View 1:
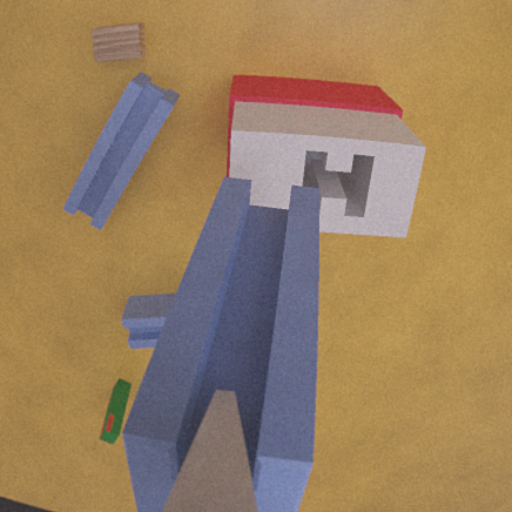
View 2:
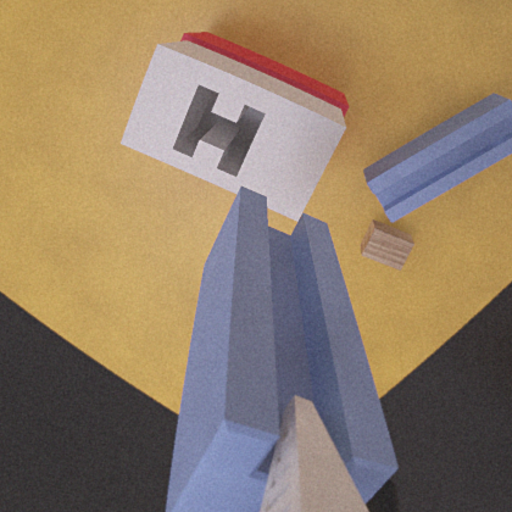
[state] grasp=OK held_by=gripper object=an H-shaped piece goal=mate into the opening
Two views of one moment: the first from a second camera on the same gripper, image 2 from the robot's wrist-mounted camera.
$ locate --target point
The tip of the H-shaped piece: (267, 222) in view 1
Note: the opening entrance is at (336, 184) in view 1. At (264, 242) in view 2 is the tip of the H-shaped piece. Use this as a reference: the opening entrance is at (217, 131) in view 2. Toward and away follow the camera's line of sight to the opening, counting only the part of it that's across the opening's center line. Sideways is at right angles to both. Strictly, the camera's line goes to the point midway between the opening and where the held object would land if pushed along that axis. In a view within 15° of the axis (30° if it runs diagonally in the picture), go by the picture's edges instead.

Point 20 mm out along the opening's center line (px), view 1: (342, 201)

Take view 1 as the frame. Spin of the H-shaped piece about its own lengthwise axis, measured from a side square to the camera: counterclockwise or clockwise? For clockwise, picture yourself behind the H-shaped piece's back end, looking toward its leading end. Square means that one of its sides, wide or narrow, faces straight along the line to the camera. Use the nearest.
Counterclockwise
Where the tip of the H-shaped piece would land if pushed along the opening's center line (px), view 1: (263, 156)
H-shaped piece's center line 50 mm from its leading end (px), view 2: (267, 315)

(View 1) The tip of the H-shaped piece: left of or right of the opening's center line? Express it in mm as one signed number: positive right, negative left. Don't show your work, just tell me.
-33.4

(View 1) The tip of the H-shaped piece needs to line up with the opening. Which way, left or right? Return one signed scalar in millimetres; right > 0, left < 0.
+33.4

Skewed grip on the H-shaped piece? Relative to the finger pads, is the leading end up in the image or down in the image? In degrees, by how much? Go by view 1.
Up, 4.3°
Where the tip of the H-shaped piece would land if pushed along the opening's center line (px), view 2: (278, 186)
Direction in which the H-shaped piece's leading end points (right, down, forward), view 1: [0.13, -0.57, 0.81]

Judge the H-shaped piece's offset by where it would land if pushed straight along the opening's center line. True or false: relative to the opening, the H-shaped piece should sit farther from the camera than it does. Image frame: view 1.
True

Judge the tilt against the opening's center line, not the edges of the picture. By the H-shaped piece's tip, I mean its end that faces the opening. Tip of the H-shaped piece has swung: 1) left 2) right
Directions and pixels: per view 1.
2

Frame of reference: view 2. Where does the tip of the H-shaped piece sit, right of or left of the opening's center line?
Right

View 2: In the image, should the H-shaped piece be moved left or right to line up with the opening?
Left
